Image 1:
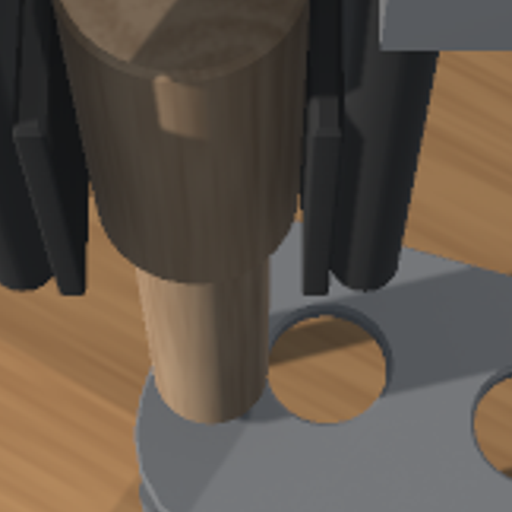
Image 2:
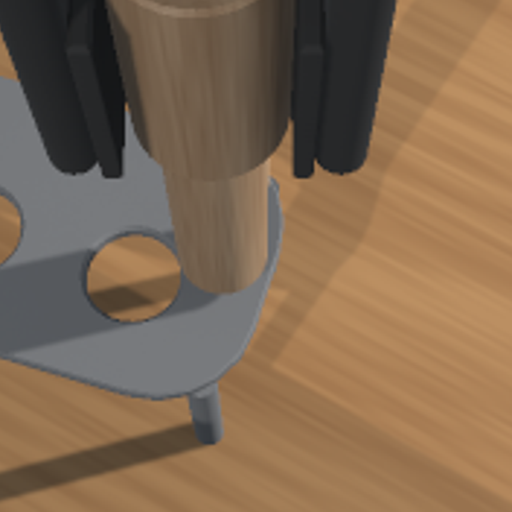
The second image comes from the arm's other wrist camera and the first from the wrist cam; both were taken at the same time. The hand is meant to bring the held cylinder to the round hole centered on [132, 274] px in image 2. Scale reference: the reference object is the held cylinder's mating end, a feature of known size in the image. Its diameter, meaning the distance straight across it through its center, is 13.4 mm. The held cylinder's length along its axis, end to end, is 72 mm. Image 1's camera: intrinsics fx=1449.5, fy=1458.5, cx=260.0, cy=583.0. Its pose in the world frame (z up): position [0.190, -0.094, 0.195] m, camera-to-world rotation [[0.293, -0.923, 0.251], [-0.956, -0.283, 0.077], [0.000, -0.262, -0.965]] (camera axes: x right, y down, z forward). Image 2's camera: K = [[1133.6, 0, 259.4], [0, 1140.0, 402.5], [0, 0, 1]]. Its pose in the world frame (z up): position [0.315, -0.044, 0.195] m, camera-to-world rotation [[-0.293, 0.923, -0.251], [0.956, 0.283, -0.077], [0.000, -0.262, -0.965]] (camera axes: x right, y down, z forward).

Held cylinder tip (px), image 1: (211, 370)
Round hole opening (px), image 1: (327, 363)
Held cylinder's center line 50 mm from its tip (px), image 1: (193, 135)
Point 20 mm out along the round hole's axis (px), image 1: (335, 287)
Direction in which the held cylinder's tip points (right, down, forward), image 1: [0.00, 0.25, 0.97]
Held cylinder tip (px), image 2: (222, 252)
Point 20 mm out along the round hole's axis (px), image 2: (116, 218)
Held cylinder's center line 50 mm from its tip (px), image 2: (207, 63)
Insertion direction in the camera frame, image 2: [0.00, 0.26, 0.96]
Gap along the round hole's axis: 3.2 mm
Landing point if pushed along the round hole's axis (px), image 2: (223, 260)
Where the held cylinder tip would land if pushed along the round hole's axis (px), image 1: (212, 381)
